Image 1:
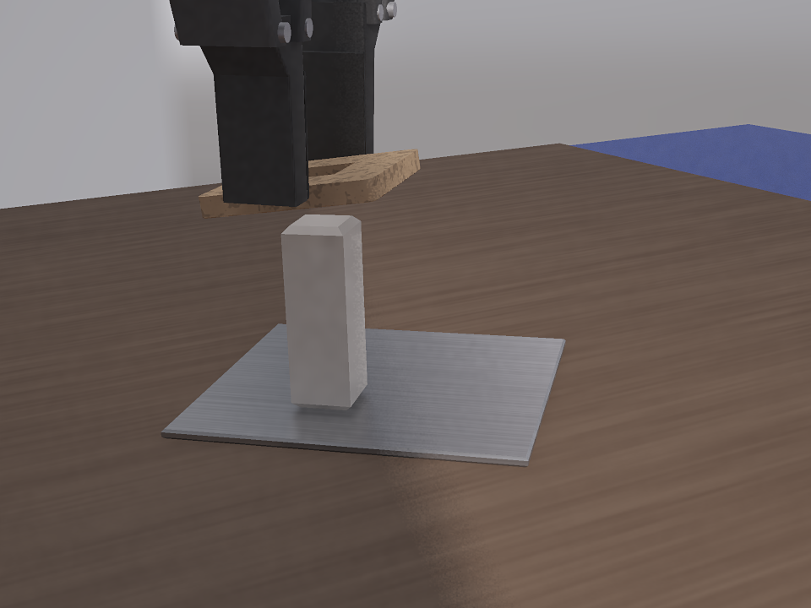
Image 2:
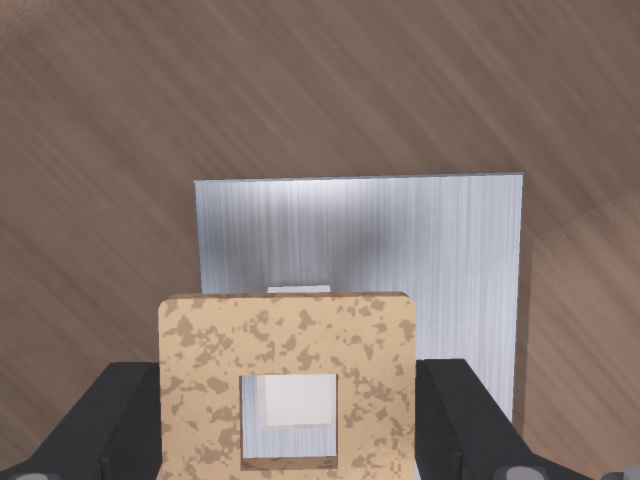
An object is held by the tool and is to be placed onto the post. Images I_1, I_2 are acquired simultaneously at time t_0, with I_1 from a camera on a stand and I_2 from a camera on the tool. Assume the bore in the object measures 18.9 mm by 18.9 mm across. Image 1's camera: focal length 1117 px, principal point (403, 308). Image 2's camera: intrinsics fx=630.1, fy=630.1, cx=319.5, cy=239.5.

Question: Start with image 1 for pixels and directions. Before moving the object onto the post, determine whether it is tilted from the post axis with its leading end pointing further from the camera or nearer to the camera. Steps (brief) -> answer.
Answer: Leading end at (316, 192)
10 mm back along its center line: (310, 157)
If it were straight, that would be at (314, 156)
The difference has a component of 0.3 px further from the camera
At about 0.62 px/mm, that's 0.3 / 0.62 = 0.5 mm
Its rear end leans asin(0.5 / 10) = 3° that way, so its leading end points nearer to the camera
So: Nearer

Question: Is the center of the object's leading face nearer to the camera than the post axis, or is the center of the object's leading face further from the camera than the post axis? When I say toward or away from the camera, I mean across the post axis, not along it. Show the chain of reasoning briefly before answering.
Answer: Image 1: leading end at (316, 192), post at (321, 220)
Image 2: leading end at (289, 411), post at (298, 394)
Let g be the gap along the axis, d the offset away from image 1's camera, and s the offset to the right in image 1
s ≈ -0.9 mm
In image 1 it looks 7.7 mm out along the axis: 0.97 g + 0.22 d = 7.7
In image 2 it looks -1.7 mm across the axis (right is positive): 0.93 d + 0.36 s = -1.7
Solving: g = 8.3 mm, d = -1.5 mm
So: Nearer

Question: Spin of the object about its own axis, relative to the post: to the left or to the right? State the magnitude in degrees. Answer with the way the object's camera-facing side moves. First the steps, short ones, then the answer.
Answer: Across its leading end, its midline runs from (236, 201) to (400, 183)
Matched to the post, that would run from (235, 201) to (401, 183)
So it's rolled about 1° to the left
So: 1 deg left

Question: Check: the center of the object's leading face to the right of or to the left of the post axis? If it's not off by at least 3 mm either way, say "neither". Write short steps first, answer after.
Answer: Leading end at (316, 192), post at (321, 220)
Gap along the axis ≈ 8.3 mm
Pushed straight on, it lands at (318, 221)
Its miss has a component of 3.3 px to the left
Scale that way ≈ 3.58 px/mm
Offset = 3.3 / 3.58 = 0.9 mm
So: neither

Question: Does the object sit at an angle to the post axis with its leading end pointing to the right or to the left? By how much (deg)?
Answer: 7 deg right

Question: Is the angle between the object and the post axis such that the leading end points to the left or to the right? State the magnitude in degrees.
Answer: 7 deg right
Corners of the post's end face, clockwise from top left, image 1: (289, 225), (305, 214), (352, 215), (337, 226)
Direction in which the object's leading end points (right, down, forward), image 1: [0.15, 0.96, 0.26]
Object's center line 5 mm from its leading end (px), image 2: (289, 421)
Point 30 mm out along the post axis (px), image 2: (296, 475)
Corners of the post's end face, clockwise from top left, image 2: (264, 365), (329, 363), (331, 423), (267, 425)
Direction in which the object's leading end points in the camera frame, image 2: [-0.04, -0.09, 1.00]
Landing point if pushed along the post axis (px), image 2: (290, 393)
